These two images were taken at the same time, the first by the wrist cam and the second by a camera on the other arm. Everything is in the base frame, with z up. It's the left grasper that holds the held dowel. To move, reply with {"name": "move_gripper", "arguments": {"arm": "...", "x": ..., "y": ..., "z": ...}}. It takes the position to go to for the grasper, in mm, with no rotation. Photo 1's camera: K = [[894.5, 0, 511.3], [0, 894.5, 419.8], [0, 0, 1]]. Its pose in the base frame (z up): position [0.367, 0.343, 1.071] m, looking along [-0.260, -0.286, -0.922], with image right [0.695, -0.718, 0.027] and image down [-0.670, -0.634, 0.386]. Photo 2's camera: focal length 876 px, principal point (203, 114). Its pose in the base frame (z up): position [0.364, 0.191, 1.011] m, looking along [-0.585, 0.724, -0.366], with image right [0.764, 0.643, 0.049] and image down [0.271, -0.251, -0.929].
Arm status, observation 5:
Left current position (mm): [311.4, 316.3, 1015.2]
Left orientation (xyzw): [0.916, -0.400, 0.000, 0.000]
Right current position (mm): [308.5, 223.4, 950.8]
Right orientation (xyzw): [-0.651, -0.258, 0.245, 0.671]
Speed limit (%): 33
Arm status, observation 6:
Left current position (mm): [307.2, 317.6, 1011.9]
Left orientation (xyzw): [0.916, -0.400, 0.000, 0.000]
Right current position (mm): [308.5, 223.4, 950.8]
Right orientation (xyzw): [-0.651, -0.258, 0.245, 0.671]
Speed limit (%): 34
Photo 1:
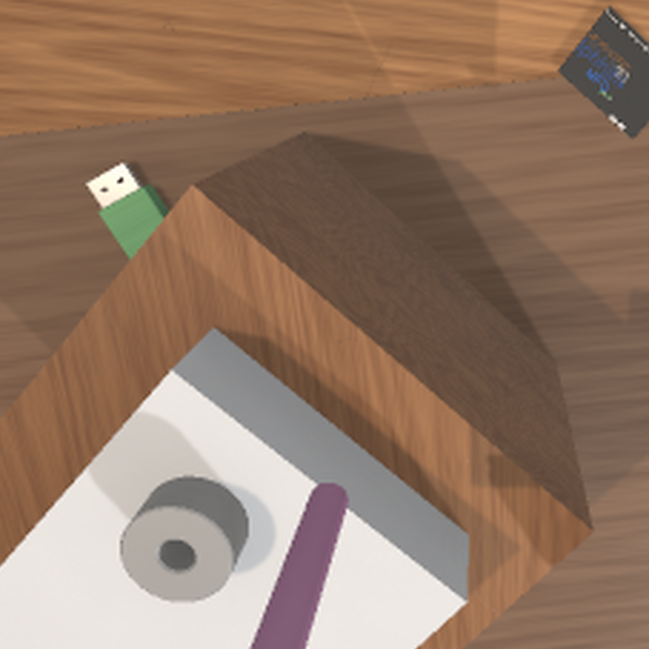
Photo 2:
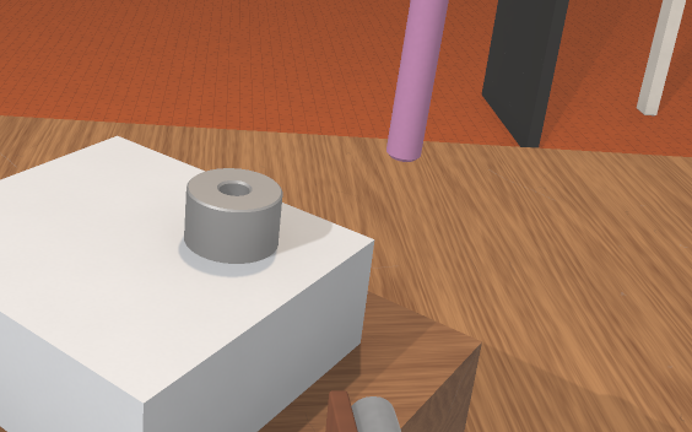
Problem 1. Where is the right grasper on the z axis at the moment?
950.8 mm
